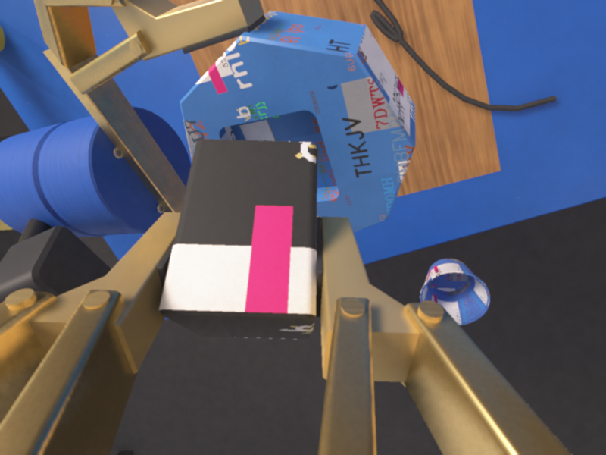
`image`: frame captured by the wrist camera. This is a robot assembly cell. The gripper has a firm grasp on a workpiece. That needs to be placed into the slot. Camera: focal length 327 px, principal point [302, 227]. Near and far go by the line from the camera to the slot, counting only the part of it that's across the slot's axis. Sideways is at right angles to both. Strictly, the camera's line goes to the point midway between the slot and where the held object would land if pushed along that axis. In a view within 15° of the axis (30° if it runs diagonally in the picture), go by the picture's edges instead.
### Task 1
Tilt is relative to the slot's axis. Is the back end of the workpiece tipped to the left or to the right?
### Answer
right

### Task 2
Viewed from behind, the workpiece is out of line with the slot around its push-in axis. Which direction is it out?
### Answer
Clockwise

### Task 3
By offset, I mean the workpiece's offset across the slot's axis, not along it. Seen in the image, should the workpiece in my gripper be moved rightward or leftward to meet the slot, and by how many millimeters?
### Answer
Rightward, 4.3 mm

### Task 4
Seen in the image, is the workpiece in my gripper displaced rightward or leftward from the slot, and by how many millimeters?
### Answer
Leftward, 4.3 mm

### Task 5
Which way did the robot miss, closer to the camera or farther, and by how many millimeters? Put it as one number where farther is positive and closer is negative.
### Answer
-6.2 mm

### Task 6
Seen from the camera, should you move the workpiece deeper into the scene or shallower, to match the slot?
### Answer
Deeper

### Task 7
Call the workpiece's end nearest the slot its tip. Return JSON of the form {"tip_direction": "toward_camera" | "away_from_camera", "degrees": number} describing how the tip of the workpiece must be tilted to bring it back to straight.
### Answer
{"tip_direction": "away_from_camera", "degrees": 12.0}
